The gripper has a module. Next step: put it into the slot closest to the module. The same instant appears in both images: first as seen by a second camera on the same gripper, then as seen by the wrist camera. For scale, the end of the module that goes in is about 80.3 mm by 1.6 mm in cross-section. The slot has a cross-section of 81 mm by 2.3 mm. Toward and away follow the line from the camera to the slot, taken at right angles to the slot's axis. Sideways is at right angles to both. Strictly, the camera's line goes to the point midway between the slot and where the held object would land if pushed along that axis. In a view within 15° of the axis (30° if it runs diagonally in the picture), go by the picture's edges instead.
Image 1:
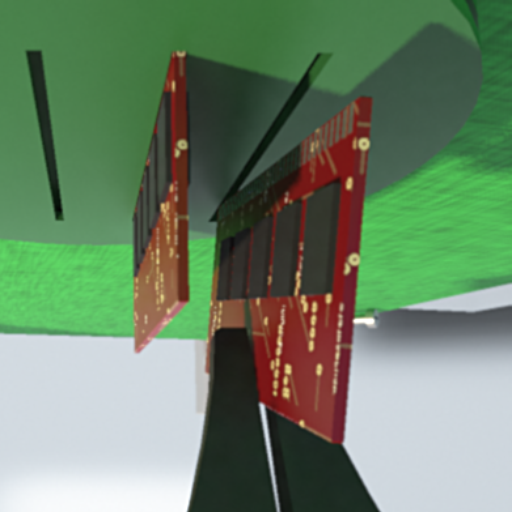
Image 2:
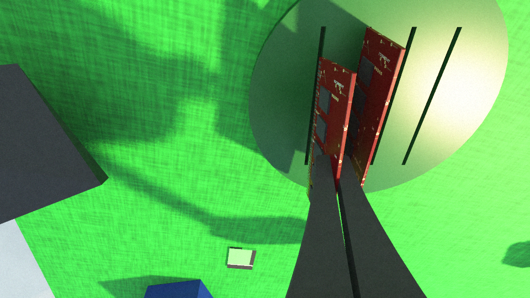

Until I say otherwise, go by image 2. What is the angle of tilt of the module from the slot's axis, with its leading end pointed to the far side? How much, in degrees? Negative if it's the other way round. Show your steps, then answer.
If it were straight, the module would be seen about 34° from end-on
It's seen about 28° from end-on
Its tail end leans 34 - 28 = 6° to the near side, so its leading end points to the far side
Final answer: 6

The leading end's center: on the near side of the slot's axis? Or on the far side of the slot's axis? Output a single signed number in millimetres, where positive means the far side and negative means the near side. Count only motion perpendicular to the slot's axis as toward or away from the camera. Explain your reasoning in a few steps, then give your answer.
Image 2: leading end at (313, 133), slot at (313, 107)
Image 1: leading end at (268, 170), slot at (251, 163)
Let g be the gap along the axis, d the offset away from image 2's camera, and s the offset to the right in image 2
s ≈ -4.3 mm
In image 2 it looks 13.3 mm out along the axis: 0.48 g + 0.88 d + 0.03 s = 13.3
In image 1 it looks 1.5 mm out along the axis: 0.93 g - 0.37 d + 0.04 s = 1.5
Solving: g = 6.5 mm, d = 11.7 mm
Final answer: 11.7

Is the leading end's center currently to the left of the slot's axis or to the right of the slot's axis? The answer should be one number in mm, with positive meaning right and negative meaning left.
-4.3
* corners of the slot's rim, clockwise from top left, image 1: (314, 57), (330, 57), (217, 220), (209, 220)
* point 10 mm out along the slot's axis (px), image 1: (252, 210)
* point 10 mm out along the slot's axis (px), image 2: (316, 116)
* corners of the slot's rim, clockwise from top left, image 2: (320, 29), (325, 29), (308, 163), (304, 163)
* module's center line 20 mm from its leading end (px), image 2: (323, 149)
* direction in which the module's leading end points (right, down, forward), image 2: [-0.08, -0.45, 0.89]
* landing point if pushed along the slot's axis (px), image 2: (311, 127)
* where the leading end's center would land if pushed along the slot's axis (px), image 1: (267, 137)

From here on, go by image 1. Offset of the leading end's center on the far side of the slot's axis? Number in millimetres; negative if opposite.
-12.2

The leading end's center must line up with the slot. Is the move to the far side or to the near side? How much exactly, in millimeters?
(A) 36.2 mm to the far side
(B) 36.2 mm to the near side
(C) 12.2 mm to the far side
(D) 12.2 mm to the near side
C
